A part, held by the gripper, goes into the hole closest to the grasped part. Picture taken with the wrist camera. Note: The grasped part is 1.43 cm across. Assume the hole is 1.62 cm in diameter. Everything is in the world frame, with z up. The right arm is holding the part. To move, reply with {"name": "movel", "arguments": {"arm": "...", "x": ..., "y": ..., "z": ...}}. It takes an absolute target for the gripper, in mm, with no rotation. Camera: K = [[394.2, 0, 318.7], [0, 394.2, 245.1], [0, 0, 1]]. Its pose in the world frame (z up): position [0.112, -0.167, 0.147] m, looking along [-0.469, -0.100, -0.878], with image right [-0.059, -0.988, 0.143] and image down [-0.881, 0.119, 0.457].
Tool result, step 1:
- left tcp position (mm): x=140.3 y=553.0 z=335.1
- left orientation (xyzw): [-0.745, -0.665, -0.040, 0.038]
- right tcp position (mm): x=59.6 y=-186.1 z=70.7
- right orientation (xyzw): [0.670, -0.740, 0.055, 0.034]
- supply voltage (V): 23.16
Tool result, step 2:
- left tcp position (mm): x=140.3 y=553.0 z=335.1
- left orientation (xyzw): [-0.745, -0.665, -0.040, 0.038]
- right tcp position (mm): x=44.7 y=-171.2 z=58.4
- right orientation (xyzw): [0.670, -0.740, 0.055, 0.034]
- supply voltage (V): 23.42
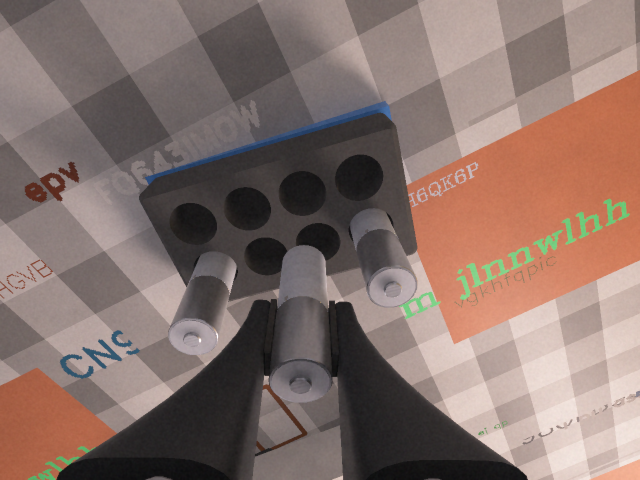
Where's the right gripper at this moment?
x=44.7 y=-171.2 z=58.4
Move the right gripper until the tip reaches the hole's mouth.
{"name": "movel", "arguments": {"arm": "right", "x": 45.2, "y": -177.7, "z": 46.1}}
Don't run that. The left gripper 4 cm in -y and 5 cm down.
{"name": "movel", "arguments": {"arm": "left", "x": 140.3, "y": 513.0, "z": 285.1}}
